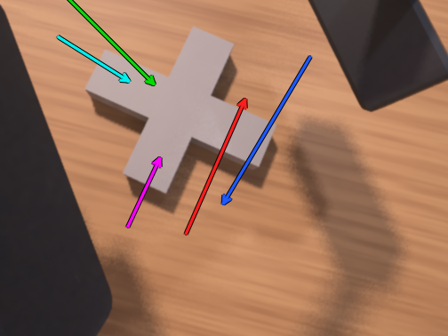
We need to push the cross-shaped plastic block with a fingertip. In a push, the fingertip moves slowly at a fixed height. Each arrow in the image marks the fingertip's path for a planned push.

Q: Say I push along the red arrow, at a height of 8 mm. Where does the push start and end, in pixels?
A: From (186, 233) to (245, 99)

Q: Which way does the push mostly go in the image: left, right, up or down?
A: up

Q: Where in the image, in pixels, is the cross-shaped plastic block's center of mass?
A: (179, 110)

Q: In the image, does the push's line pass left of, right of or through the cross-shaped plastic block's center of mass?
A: Right of it

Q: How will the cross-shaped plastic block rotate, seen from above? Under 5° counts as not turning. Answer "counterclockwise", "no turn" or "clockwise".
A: counterclockwise
